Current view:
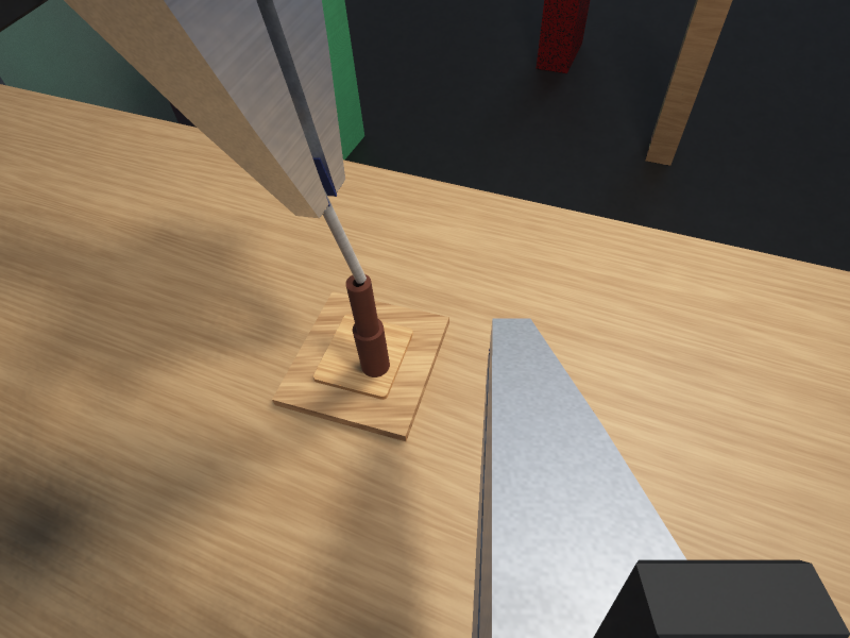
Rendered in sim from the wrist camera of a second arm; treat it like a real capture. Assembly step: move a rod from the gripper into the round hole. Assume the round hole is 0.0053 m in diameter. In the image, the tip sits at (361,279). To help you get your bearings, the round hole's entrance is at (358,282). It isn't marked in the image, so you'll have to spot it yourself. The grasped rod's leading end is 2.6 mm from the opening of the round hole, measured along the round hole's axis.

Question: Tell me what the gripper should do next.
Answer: Swing the rod's tail end 11 degrees to the right, pivoting on its tip. Shift the rod 1.4 mm to the left and 0.9 mm further from the camera. Then push it straight in.
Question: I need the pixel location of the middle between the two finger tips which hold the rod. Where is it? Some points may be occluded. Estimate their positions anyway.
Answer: (322,200)
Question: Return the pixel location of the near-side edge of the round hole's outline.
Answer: (359,286)
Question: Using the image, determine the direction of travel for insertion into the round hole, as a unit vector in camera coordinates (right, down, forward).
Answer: [0.04, 0.62, 0.78]
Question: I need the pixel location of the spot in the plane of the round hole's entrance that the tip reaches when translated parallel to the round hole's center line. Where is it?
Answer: (361,283)
